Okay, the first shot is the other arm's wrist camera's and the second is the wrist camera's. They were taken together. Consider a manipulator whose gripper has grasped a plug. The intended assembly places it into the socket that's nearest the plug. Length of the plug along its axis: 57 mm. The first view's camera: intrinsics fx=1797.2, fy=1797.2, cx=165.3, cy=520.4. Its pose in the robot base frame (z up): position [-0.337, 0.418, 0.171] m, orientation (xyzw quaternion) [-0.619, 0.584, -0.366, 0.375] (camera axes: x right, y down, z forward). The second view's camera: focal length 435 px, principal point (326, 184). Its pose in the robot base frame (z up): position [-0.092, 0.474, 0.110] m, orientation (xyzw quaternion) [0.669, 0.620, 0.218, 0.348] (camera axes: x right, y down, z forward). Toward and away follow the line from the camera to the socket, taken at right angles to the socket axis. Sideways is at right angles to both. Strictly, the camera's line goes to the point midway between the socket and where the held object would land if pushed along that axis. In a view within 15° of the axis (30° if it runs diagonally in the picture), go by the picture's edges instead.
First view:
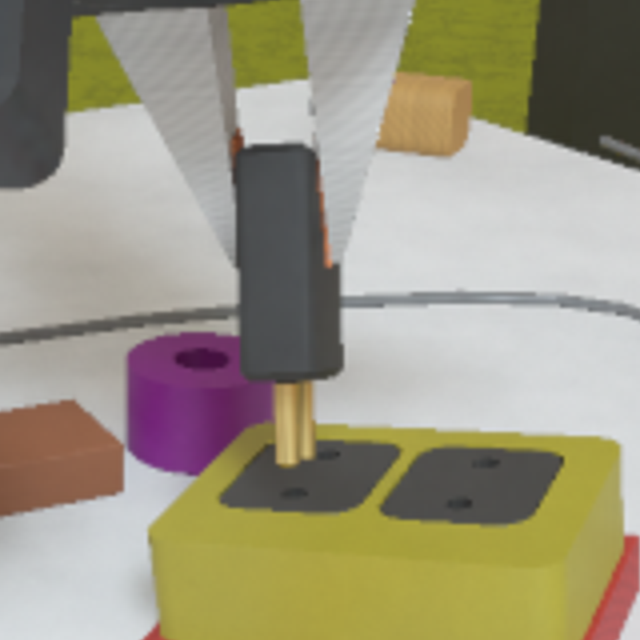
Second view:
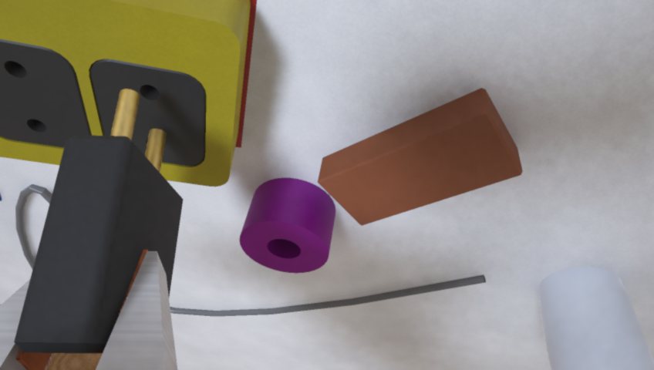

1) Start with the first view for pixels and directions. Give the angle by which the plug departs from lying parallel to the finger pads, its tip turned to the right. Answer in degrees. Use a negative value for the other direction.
0
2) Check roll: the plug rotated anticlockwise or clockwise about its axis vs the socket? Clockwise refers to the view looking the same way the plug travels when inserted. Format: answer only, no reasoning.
anticlockwise
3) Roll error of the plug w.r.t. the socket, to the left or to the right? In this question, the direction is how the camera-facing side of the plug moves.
right
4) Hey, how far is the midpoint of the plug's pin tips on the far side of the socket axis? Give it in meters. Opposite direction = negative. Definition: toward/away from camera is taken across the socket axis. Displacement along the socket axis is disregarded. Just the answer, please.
-0.0063
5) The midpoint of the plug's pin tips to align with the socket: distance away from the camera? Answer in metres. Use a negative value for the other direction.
0.0063
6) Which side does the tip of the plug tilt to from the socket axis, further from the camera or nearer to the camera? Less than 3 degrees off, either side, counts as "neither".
nearer
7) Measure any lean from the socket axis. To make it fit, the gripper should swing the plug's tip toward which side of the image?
Right
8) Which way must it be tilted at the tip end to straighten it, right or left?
right
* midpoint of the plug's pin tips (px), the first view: (296, 463)
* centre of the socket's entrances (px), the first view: (311, 473)
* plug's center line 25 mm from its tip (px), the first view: (293, 329)
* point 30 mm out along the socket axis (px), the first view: (297, 324)
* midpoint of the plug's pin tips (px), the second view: (145, 113)
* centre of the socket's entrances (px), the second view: (152, 119)
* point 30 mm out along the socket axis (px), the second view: (118, 206)
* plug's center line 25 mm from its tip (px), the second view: (127, 206)
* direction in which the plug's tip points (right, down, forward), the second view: [0.01, -0.93, 0.36]
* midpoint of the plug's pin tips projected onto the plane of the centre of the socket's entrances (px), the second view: (150, 100)
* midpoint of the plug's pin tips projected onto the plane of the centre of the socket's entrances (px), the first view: (298, 487)
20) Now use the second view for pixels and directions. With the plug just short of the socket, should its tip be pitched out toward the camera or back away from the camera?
Back away from the camera
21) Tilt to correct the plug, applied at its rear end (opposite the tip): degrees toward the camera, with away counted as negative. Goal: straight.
17°
